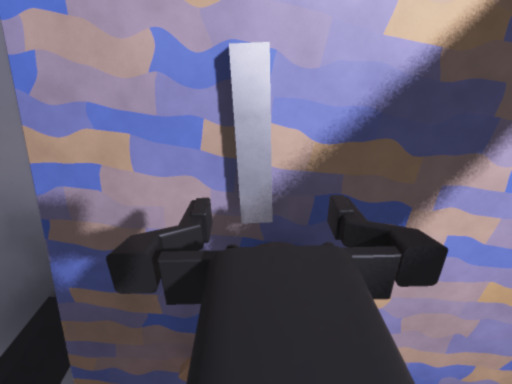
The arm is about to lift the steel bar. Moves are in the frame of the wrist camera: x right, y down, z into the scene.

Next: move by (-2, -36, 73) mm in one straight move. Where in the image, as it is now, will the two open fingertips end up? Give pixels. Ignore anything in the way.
(223, 159) and (303, 158)

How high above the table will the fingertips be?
64 mm

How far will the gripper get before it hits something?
All the way
